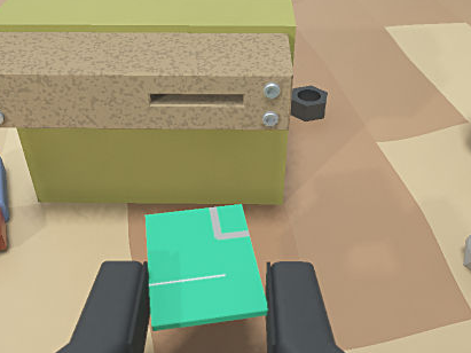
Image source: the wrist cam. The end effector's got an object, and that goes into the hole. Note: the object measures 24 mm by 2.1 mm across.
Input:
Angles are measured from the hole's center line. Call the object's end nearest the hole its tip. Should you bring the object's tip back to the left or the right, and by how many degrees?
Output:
The right, 10°
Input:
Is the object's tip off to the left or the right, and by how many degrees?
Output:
The left, 10°
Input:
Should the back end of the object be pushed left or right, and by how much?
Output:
Left, 10°
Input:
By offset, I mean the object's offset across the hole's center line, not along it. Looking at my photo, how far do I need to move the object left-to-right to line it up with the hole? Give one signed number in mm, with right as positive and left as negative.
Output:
-2.5 mm
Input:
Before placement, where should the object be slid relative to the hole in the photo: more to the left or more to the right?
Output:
It should be slid more to the left.
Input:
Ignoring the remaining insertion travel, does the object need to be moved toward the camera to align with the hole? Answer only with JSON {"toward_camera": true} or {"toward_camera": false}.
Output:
{"toward_camera": true}
